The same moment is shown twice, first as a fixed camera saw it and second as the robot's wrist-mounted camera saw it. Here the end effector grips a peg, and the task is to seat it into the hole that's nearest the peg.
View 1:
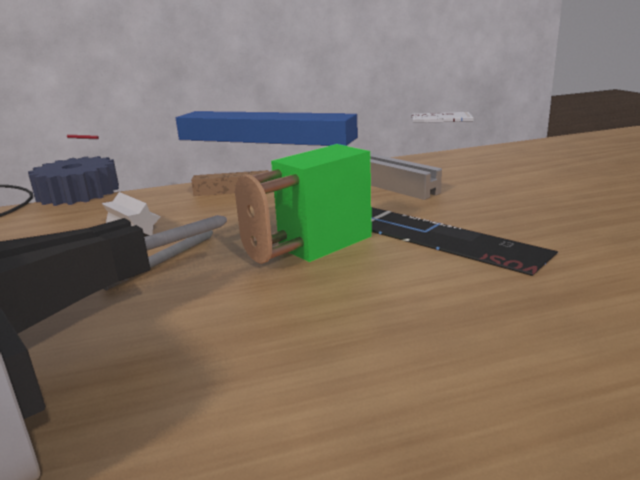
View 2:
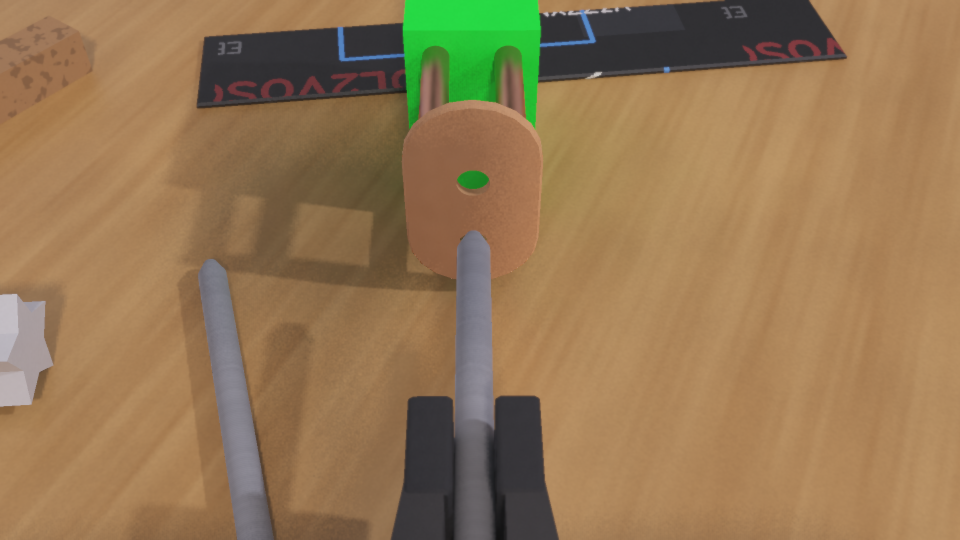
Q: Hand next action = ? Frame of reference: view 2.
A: It's lined up and straight, so slide it straight in.
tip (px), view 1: (225, 219)
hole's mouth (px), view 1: (250, 211)
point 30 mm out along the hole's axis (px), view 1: (189, 230)
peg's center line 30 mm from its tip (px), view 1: (160, 239)
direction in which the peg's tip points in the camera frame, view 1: [0.76, -0.29, 0.58]
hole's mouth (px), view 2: (473, 183)
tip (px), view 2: (473, 235)
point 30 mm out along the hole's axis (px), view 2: (473, 314)
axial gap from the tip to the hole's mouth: 13 mm
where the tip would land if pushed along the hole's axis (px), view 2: (473, 183)
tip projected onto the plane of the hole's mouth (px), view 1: (250, 211)
